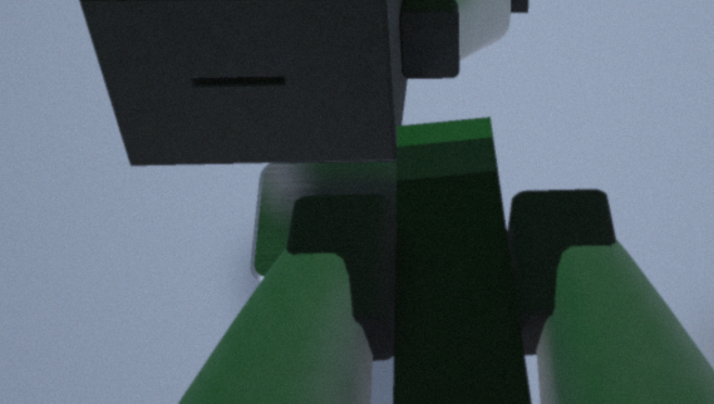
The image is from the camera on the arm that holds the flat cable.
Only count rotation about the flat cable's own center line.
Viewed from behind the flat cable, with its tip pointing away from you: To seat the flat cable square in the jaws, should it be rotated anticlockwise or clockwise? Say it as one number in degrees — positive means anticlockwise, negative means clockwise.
-4
